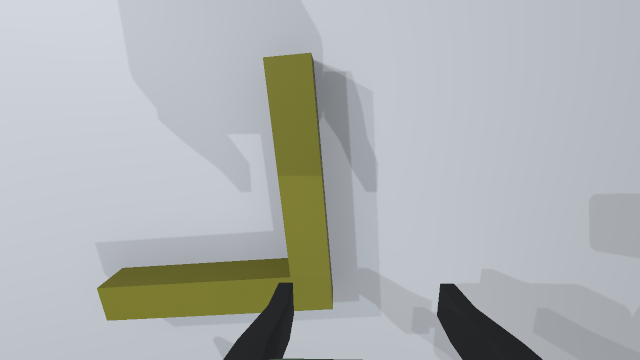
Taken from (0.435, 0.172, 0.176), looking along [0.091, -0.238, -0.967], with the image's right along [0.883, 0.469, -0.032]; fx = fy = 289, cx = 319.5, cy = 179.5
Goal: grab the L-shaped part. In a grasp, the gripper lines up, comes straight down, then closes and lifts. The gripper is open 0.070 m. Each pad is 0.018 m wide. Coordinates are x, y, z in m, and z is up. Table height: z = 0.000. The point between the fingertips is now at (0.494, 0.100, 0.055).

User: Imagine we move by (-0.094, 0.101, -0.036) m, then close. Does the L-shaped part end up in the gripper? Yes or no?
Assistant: No

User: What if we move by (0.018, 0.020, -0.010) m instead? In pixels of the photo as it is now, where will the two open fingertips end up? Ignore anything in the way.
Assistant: (345, 272) and (484, 272)

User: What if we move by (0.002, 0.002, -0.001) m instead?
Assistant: (299, 296) and (443, 297)

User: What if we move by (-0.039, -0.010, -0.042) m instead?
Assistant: (239, 241) and (351, 241)

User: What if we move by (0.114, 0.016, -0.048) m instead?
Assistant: (463, 305) and (570, 307)

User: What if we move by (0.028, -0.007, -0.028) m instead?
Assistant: (336, 296) and (454, 297)
